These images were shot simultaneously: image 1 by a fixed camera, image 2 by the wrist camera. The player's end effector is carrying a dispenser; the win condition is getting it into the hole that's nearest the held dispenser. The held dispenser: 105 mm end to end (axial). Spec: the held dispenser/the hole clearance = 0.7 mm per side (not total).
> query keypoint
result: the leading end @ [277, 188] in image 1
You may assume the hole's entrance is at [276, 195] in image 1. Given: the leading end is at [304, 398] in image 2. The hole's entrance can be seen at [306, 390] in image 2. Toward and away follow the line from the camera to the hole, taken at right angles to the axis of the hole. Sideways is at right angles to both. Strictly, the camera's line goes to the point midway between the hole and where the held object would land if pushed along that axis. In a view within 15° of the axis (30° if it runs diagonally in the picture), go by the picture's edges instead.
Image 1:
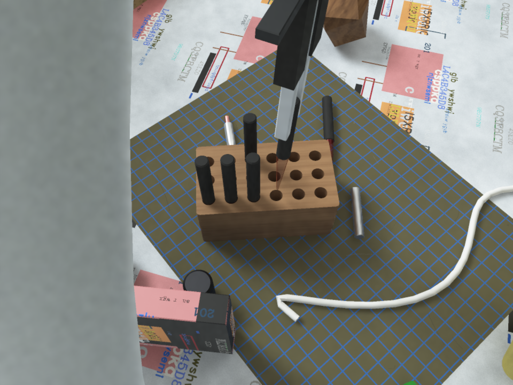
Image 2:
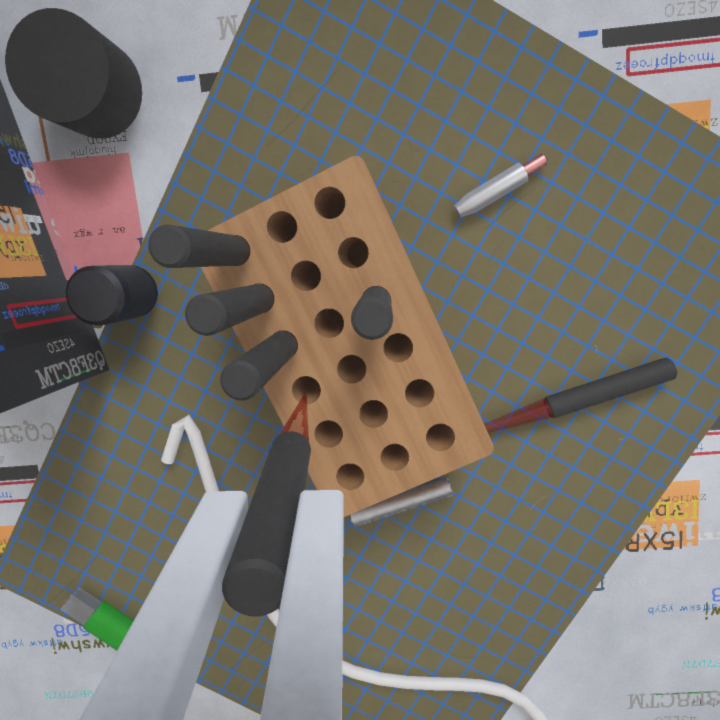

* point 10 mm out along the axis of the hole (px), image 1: [276, 189]
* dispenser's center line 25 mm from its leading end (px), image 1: [280, 171]
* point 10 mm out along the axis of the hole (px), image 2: [302, 397]
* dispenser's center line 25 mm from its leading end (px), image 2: [298, 422]
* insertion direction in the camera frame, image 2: [0.04, -0.18, 0.98]
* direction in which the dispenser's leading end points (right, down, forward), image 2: [-0.04, -0.22, 0.97]
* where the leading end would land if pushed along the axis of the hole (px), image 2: [308, 391]
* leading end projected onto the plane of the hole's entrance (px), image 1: [276, 194]
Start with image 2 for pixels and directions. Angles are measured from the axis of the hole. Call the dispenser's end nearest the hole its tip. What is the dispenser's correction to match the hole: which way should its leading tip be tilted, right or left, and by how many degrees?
Right, 4.8 degrees
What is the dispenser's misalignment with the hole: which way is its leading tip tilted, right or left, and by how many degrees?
Left, 4.8 degrees
